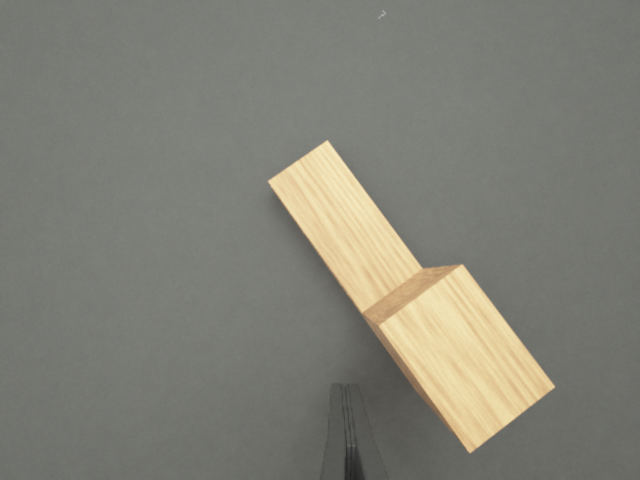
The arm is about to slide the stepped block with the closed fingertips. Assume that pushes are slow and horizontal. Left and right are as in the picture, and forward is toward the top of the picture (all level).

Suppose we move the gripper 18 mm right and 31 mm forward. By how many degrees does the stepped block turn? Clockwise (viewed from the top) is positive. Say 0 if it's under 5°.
0

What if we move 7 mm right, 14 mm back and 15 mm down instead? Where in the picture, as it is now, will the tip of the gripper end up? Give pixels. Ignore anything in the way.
[357, 422]

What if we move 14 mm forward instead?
[343, 363]

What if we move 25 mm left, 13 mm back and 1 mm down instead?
[280, 434]

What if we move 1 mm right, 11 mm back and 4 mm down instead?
[346, 425]
